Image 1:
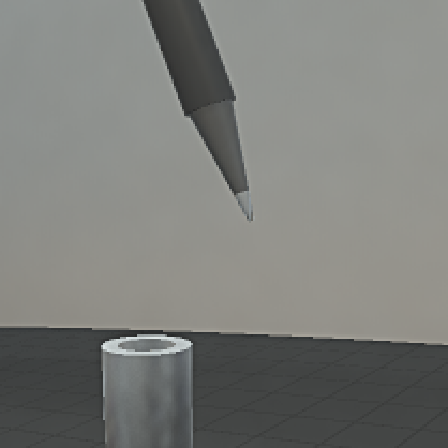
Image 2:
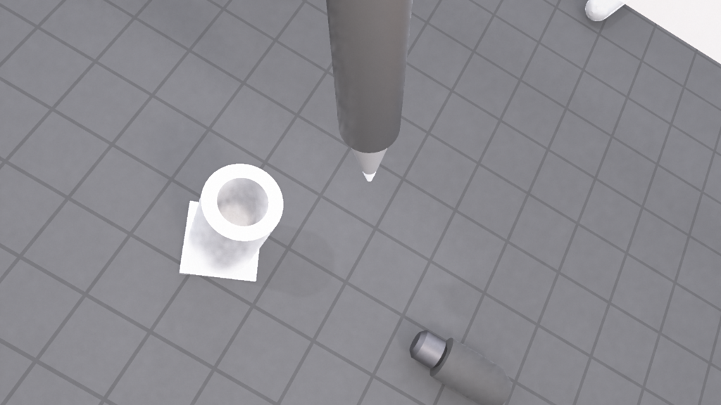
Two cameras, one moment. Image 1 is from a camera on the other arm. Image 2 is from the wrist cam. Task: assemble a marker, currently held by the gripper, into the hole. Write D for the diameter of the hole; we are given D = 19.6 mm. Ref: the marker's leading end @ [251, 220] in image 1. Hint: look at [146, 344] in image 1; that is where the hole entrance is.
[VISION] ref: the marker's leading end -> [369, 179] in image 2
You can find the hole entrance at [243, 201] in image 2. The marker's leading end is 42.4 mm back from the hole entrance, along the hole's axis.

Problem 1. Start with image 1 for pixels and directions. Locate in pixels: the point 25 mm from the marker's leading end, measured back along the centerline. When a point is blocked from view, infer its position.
[225, 148]
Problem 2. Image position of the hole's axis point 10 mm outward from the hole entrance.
[145, 315]
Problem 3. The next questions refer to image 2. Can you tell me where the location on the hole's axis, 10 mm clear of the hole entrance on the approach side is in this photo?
[247, 192]
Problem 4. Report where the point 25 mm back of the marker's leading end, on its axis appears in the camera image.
[369, 146]
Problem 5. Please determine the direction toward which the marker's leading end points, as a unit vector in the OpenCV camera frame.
[0.00, 0.35, 0.94]
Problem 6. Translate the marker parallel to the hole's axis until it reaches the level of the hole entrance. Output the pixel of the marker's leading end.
[332, 216]
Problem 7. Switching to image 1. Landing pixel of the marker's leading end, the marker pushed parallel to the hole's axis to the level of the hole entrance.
[250, 349]
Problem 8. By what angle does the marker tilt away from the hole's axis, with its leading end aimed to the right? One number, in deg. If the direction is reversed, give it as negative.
20
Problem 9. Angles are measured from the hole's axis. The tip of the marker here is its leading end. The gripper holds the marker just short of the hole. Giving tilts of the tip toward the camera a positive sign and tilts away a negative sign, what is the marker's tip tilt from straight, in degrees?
+4°
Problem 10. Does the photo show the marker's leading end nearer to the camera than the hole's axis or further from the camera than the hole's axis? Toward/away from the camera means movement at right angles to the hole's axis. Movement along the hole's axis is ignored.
Nearer
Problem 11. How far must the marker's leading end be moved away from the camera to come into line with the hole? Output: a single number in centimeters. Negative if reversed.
0.78
